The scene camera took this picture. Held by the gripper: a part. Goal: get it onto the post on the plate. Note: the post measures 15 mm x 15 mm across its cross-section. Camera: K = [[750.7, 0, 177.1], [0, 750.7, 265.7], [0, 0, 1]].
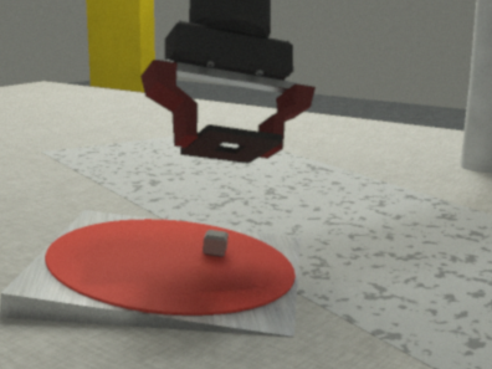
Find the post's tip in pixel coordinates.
(216, 233)
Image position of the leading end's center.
(229, 148)
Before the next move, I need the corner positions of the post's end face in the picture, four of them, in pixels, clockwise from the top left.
(209, 229), (225, 231), (223, 237), (207, 234)
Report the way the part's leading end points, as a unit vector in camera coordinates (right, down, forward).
[-0.02, 0.99, -0.16]
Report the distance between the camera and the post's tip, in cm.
49.7 cm
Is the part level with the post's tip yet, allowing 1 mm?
no
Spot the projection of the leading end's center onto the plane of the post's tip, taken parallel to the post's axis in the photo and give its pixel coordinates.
(220, 232)
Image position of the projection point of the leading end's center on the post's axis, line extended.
(225, 148)
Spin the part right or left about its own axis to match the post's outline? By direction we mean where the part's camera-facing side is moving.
left
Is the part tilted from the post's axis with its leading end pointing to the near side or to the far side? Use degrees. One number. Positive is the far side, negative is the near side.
-31.0
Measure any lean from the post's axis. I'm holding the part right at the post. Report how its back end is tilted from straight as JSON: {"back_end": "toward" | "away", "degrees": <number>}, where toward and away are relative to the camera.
{"back_end": "away", "degrees": 31.0}
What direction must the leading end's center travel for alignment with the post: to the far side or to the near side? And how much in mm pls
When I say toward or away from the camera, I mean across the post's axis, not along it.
Hard to tell from this view: somewhere between 8 mm to the near side and 3 mm to the far side. I'd look again from closer, or from another side.
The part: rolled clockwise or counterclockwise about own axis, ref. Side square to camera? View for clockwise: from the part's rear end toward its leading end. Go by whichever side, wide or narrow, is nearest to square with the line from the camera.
counterclockwise
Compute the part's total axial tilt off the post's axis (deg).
31.4 deg
